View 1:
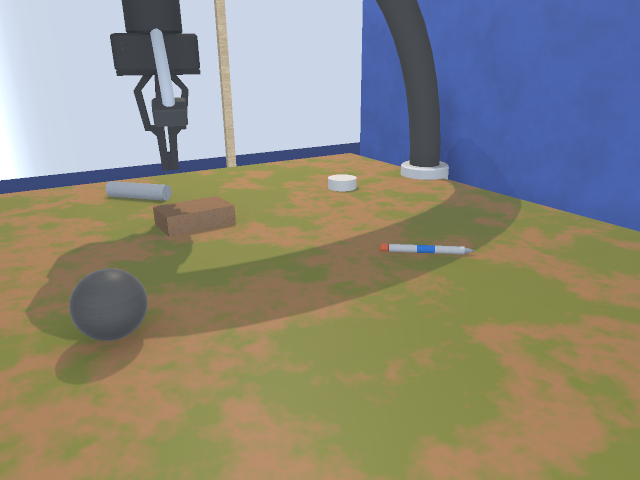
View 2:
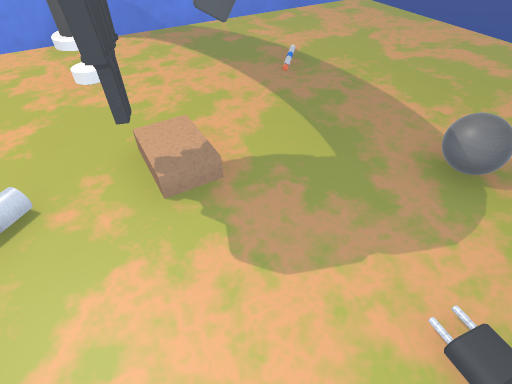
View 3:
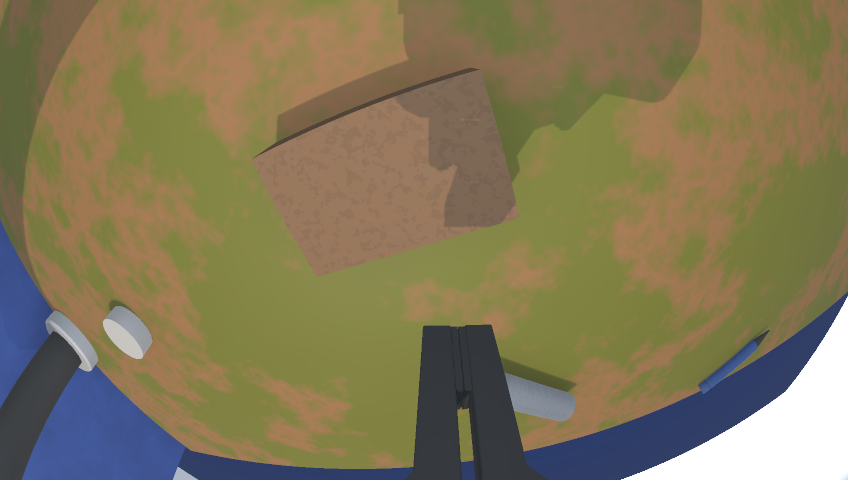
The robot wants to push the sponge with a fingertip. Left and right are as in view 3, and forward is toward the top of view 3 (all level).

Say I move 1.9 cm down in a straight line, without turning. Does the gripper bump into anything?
No
